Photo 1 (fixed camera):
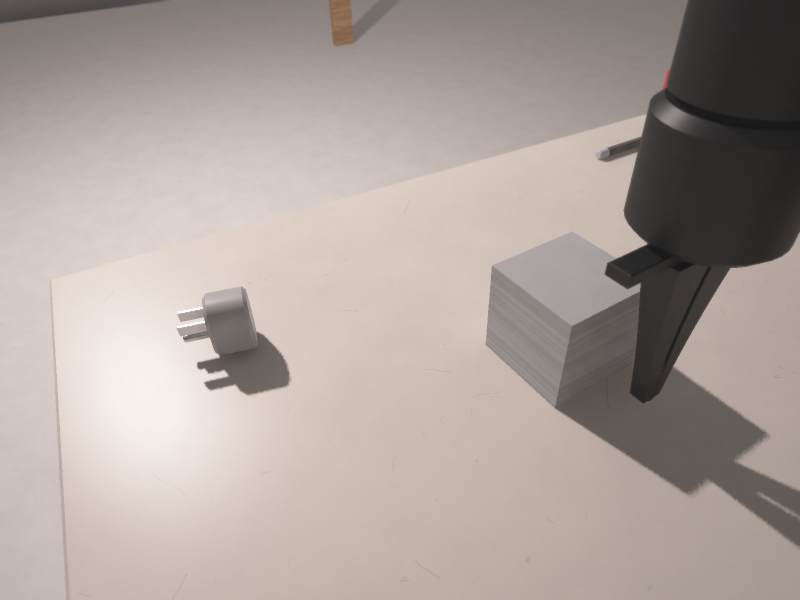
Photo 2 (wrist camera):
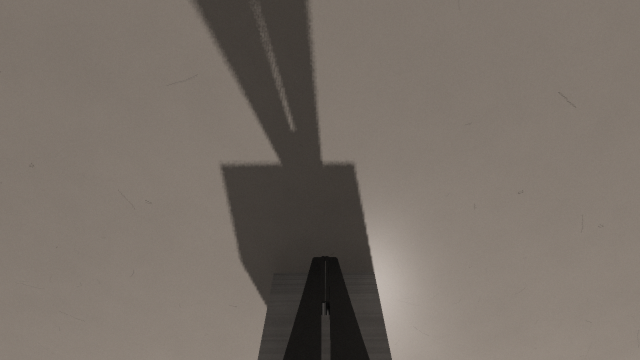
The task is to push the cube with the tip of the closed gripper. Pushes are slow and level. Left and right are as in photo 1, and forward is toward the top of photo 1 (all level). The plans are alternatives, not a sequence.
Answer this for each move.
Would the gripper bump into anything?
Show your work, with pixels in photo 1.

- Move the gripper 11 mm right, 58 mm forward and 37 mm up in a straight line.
Path of the gripper's tip: (643, 395) to (645, 259)
Height above the table: 19 mm to 56 mm
After 37 mm, a finger hits the cube at (640, 314).
Answer: Yes.

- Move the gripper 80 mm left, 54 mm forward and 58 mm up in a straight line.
Path of the gripper's tip: (643, 395) to (468, 235)
Height above the table: 19 mm to 76 mm
After 30 mm, a finger hits the cube at (612, 304).
Answer: Yes.
